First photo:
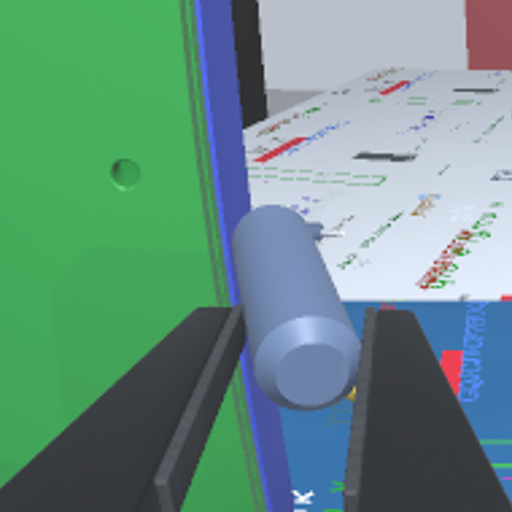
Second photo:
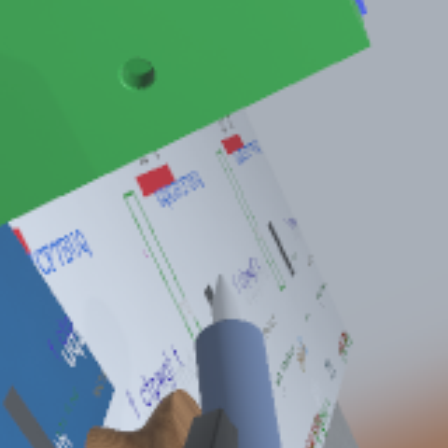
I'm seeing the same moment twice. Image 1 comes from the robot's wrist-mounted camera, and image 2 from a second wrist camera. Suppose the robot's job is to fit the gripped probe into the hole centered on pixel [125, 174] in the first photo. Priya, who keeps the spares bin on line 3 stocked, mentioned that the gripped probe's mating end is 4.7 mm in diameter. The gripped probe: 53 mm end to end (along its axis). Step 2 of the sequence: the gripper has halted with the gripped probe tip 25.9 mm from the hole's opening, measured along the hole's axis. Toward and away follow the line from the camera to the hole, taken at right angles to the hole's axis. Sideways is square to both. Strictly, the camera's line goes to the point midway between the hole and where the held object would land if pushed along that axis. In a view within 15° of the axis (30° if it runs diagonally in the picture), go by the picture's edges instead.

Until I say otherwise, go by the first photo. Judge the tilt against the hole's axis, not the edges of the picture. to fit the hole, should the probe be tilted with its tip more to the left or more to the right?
right
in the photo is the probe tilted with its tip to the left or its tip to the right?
left
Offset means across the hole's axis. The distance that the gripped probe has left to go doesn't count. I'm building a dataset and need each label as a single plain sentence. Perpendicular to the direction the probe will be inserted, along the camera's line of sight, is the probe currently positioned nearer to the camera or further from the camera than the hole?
It is positioned nearer to the camera.
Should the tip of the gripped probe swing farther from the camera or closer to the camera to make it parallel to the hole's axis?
closer
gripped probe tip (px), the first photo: (261, 206)
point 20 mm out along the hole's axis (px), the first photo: (97, 208)
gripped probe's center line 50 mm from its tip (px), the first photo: (307, 359)
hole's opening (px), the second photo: (137, 74)
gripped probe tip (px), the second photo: (220, 275)
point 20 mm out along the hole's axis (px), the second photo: (131, 127)
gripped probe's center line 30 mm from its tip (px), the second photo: (238, 408)
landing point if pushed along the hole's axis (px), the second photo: (218, 198)
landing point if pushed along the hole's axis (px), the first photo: (272, 161)
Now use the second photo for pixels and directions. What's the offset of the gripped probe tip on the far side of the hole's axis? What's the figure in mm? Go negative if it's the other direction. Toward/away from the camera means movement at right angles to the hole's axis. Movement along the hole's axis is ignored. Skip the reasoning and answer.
26
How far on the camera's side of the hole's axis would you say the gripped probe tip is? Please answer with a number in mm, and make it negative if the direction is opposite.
-26
